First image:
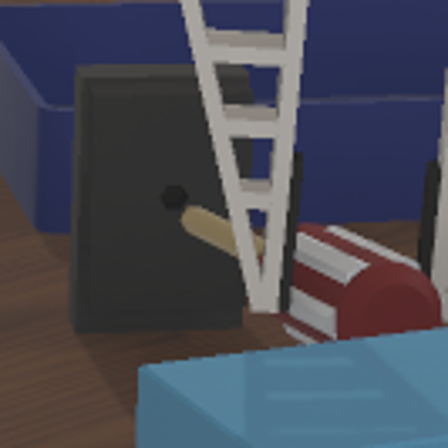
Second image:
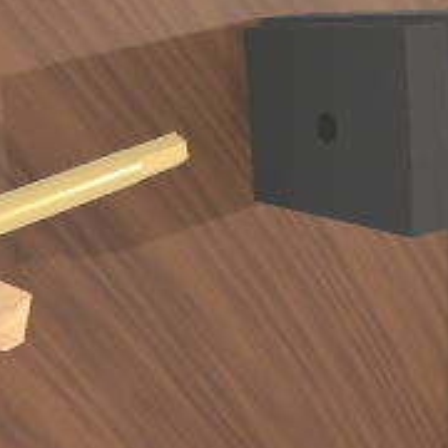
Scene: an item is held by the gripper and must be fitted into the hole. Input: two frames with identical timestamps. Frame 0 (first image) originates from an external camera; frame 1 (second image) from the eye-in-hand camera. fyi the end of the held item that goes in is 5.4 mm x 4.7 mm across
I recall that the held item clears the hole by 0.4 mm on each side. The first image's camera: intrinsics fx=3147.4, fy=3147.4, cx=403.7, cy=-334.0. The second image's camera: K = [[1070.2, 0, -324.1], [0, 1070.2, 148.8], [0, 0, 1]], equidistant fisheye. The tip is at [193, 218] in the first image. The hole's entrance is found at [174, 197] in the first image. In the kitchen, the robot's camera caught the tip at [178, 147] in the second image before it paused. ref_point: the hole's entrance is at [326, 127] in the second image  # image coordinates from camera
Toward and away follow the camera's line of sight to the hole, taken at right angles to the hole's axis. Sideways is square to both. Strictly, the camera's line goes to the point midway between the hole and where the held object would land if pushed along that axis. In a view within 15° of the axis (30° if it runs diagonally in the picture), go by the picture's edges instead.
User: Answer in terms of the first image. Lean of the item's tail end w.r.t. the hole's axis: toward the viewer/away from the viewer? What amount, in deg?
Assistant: toward, 2°

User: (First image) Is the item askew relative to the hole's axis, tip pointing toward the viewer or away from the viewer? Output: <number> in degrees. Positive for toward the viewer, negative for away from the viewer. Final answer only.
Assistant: -2

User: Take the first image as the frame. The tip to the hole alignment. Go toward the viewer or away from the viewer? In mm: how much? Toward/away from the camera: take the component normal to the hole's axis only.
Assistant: away, 5 mm

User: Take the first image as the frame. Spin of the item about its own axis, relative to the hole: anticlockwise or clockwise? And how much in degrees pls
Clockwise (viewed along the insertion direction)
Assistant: Hard to tell from this view: somewhere between 22° clockwise and 7° anticlockwise. I'd look again from closer, or from another side.
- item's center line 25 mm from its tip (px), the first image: [230, 238]
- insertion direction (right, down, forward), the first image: [-0.22, -0.10, 0.97]
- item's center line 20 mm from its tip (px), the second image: [80, 184]
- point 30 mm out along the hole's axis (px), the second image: [193, 150]
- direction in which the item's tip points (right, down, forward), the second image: [0.94, -0.28, 0.19]
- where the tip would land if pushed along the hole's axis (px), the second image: [344, 118]
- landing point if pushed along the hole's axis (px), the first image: [166, 173]

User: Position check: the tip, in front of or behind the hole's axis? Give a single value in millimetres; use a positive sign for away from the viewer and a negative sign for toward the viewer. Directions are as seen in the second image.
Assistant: -6

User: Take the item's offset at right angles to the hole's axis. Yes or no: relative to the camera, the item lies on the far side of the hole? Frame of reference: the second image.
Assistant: No

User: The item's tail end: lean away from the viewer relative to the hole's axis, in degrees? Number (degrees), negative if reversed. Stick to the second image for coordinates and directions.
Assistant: -5
